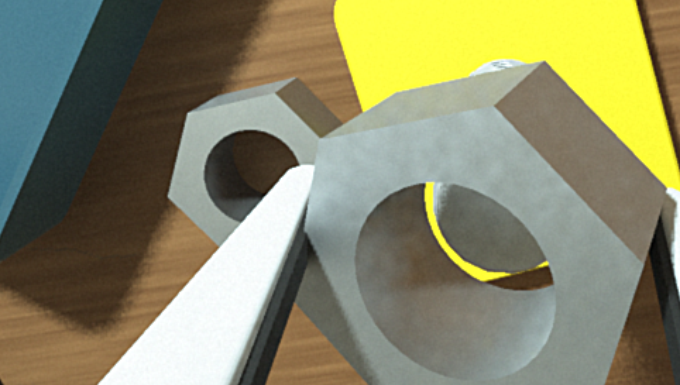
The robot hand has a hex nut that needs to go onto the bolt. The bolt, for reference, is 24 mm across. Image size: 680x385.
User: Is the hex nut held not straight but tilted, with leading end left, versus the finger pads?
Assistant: no
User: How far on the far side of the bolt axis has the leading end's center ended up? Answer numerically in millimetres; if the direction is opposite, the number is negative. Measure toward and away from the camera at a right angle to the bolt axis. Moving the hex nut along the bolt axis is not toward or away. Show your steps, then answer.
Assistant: Leading end at x=506, y=209, bolt at x=505, y=207
Gap along the axis ≈ 16.5 mm
Pushed straight on, it lands at x=507, y=171
Its miss has a component of 35.6 px to the near side
Scale that way ≈ 6.05 px/mm
Offset = 35.6 / 6.05 = 5.9 mm
=> -5.9
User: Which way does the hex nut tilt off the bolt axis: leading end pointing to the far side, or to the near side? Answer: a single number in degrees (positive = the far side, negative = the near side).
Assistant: -5
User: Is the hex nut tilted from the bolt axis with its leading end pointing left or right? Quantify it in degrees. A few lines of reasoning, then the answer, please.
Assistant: Leading end at x=506, y=209
20 mm back along its center line: x=452, y=282
If it were straight, that would be at x=506, y=274
The difference has a component of 54.8 px left
At about 8.91 px/mm, that's 54.8 / 8.91 = 6.2 mm
Its back end leans asin(6.2 / 20) = 18° that way, so its leading end points right
=> 18° right
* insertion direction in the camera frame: [0.03, -0.16, 0.99]
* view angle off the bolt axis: 21°
